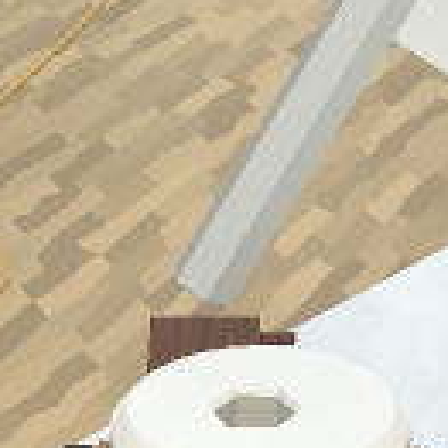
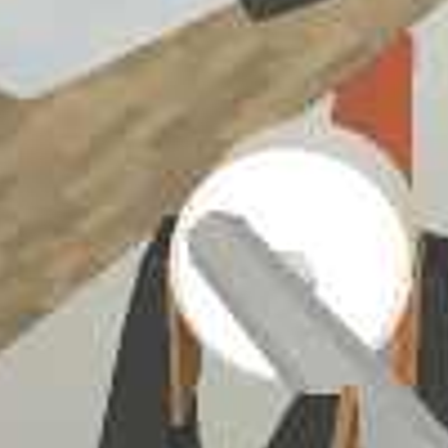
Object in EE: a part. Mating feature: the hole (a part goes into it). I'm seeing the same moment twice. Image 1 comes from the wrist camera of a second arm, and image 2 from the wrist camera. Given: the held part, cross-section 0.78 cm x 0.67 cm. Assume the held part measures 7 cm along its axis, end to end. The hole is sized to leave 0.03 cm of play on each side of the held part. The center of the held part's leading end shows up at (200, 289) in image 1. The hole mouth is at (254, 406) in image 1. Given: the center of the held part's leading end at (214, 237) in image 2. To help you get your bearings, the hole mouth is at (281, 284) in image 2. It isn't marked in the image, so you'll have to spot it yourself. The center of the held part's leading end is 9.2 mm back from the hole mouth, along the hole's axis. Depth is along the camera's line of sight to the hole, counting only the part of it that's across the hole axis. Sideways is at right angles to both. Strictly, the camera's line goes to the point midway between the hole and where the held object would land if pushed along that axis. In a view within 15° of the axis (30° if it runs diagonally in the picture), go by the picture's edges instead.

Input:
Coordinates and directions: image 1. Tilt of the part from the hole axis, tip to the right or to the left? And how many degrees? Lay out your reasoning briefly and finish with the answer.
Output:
Tip at (200, 289)
30 mm back along its center line: (340, 57)
If it were straight, that would be at (200, 17)
The difference has a component of 139.7 px to the right
At about 9.4 px/mm, that's 139.7 / 9.4 = 14.9 mm
Its tail end leans asin(14.9 / 30) = 30° that way, so its tip points to the left
Answer: 30° left
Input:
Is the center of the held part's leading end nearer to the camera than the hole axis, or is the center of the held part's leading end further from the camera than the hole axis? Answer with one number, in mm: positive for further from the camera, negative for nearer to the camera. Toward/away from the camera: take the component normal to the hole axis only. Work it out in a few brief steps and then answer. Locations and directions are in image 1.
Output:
Image 1: tip at (200, 289), hole at (254, 406)
Image 2: tip at (214, 237), hole at (281, 284)
Let g be the gap along the axis, d the offset away from image 1's camera, and s the offset to the right in image 1
s ≈ -5.8 mm
In image 1 it looks 12.4 mm out along the axis: 0.89 g + 0.45 d + 0.01 s = 12.4
In image 2 it looks -1.5 mm out along the axis: 0.41 g - 0.81 d - 0.42 s = -1.5
Solving: g = 9.2 mm, d = 9.5 mm
Answer: 9.5
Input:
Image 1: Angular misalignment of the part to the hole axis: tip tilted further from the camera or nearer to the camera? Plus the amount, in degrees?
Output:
3° further
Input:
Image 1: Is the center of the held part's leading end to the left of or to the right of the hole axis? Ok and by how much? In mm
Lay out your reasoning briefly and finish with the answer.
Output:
Tip at (200, 289), hole at (254, 406)
Gap along the axis ≈ 9.2 mm
Pushed straight in, it lands at (200, 367)
Its miss has a component of 54.2 px to the left
Scale that way ≈ 9.34 px/mm
Offset = 54.2 / 9.34 = 5.8 mm
Answer: 5.8 mm left
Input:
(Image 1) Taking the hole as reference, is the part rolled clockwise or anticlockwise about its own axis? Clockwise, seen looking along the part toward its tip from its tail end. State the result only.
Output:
Clockwise
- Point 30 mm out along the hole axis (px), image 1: (257, 118)
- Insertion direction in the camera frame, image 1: [-0.02, 0.99, 0.15]
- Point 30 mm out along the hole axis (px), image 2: (228, 396)
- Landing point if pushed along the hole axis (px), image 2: (232, 212)
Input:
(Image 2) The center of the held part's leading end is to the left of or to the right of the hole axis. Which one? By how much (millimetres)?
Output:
9.9 mm left
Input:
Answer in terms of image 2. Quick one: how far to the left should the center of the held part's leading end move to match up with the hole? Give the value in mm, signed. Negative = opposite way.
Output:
-9.9
